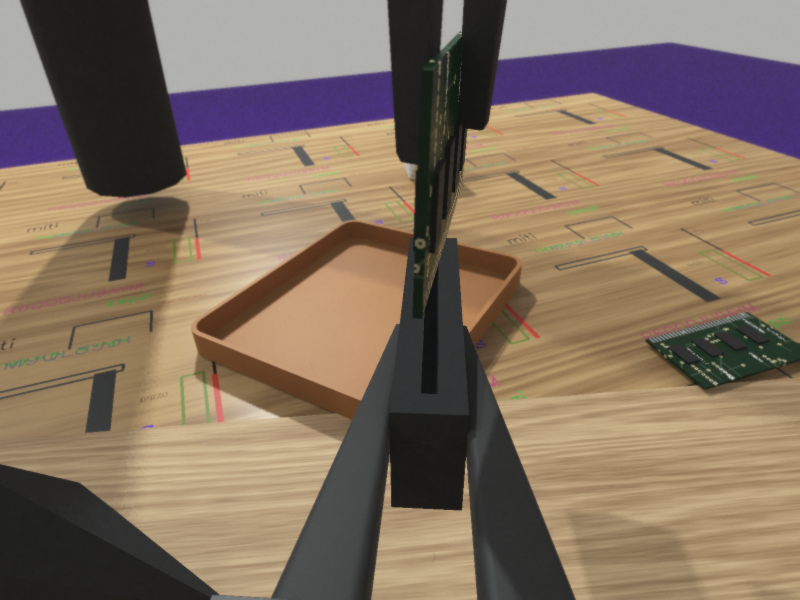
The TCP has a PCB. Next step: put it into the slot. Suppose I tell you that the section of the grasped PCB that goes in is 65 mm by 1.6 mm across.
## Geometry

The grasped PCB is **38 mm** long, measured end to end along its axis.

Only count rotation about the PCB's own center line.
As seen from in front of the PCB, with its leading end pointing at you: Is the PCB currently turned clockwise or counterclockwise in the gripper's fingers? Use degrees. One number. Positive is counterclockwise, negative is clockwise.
-17
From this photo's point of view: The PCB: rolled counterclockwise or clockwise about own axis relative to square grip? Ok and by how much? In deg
Counterclockwise, 17 degrees
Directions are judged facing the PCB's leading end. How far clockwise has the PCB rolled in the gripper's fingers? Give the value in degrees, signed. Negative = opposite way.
17
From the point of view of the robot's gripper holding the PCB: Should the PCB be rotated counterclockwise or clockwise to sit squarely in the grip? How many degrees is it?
Clockwise, 17 degrees
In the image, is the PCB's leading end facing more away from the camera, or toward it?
Away
